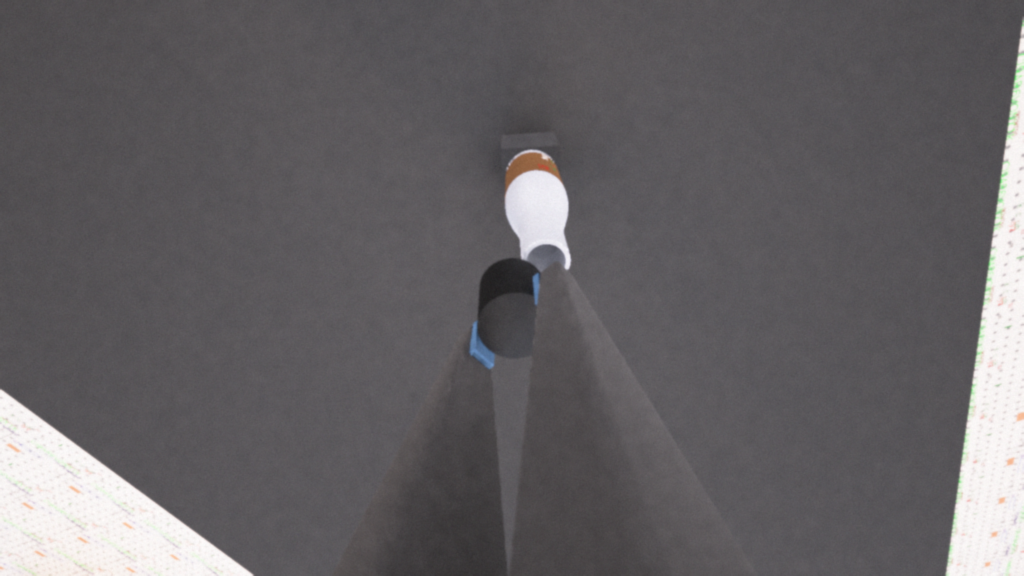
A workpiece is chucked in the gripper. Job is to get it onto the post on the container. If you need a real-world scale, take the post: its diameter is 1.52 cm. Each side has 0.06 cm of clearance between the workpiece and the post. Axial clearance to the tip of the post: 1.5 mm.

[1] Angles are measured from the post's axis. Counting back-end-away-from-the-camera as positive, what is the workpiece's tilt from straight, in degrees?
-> -3 degrees
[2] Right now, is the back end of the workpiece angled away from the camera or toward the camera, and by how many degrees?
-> Toward the camera, 3 degrees
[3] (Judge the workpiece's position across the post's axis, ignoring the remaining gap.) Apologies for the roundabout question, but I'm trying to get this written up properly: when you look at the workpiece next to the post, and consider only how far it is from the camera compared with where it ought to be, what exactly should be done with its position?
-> Move it closer to the camera
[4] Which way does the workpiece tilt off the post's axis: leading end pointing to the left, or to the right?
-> Left
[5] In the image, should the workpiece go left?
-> No
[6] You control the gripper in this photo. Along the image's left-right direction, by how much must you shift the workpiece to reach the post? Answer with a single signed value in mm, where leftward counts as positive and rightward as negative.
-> -11.3 mm
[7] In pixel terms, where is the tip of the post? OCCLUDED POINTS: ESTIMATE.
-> (546, 262)
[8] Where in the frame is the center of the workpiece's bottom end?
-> (512, 287)
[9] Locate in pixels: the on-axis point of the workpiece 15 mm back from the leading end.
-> (514, 311)
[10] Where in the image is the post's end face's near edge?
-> (544, 239)
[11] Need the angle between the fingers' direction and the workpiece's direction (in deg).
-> 4°
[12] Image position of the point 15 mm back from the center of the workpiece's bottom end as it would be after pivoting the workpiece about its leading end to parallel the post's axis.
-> (512, 313)
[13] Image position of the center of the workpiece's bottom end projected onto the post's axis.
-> (546, 264)
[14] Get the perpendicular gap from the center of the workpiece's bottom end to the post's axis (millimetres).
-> 13.4 mm
